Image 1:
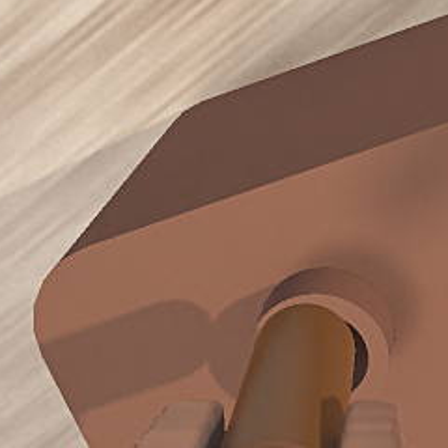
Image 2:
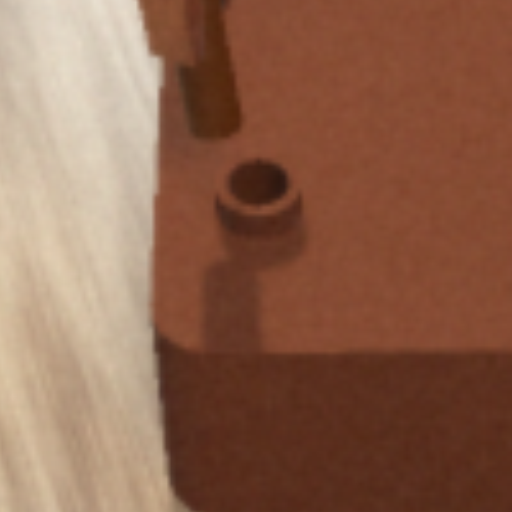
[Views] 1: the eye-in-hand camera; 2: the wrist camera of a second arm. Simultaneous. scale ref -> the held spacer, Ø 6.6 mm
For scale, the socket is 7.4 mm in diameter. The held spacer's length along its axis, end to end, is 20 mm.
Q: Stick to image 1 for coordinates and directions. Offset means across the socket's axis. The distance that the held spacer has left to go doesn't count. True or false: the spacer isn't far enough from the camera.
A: True
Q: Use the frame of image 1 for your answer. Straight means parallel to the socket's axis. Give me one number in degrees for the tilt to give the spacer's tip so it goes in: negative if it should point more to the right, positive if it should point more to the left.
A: -2°
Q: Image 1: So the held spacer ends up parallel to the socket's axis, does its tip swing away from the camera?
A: no
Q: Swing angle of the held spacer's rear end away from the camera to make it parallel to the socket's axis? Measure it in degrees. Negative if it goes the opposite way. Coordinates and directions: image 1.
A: +10
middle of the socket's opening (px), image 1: (318, 357)
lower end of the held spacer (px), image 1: (305, 351)
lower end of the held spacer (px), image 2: (215, 123)
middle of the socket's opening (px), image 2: (258, 182)
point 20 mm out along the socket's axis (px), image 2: (252, 65)
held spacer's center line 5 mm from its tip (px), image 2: (208, 90)
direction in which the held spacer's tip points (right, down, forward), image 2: [0.17, 0.82, 0.55]
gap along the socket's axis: 7.9 mm
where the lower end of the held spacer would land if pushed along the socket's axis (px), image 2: (218, 168)
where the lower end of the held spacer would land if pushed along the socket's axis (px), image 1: (324, 293)
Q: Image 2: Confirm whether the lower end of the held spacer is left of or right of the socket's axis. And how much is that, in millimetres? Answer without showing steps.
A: 4.7 mm left
